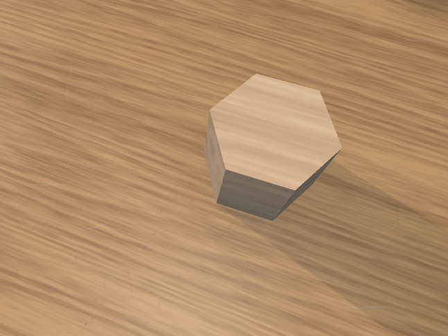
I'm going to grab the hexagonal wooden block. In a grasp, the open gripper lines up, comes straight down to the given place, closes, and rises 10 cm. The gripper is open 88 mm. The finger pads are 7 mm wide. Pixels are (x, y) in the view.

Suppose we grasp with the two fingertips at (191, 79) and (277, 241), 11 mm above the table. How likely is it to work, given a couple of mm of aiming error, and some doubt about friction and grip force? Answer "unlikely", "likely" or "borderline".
borderline
